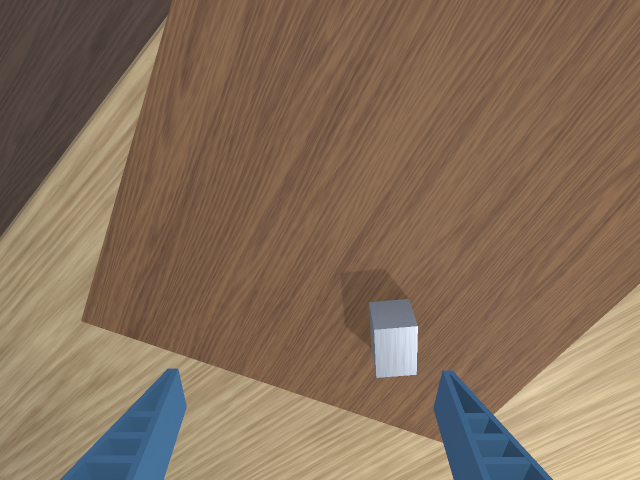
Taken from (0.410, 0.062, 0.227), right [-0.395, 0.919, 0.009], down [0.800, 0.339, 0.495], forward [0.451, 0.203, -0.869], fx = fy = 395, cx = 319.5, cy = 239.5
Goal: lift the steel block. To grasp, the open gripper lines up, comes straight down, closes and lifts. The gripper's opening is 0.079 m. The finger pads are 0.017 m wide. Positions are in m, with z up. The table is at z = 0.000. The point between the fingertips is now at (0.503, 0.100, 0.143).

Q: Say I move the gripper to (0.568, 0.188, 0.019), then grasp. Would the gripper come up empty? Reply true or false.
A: false
